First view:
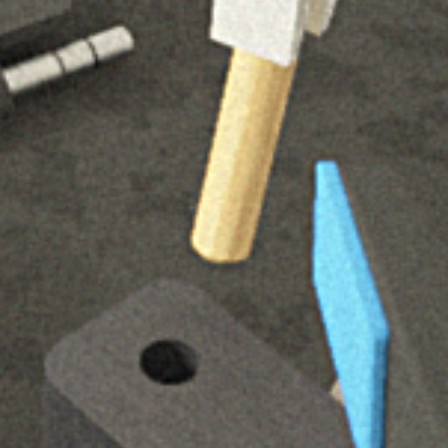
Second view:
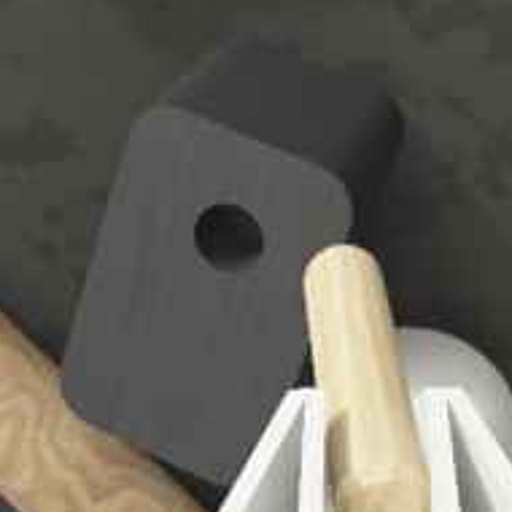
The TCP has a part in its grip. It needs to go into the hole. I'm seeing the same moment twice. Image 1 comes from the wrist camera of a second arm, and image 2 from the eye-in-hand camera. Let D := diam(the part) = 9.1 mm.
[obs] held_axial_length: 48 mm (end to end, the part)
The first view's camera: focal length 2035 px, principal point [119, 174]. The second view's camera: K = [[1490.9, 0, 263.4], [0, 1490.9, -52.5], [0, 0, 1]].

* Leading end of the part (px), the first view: [219, 252]
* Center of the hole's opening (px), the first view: [169, 362]
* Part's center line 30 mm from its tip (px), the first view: [260, 79]
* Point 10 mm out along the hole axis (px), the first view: [172, 317]
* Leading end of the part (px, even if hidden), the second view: [342, 276]
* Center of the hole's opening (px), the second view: [228, 238]
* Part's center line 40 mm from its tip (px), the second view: [376, 464]
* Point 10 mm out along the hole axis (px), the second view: [202, 271]
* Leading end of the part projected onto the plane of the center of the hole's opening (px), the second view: [359, 247]
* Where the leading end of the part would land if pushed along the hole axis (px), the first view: [216, 290]
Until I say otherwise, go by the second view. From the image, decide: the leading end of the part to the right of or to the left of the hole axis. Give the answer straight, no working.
Right
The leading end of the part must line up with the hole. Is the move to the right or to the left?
Left
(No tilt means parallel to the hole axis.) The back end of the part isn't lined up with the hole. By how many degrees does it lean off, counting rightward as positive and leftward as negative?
+19°
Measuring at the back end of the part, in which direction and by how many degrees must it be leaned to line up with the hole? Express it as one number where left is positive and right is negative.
+19°
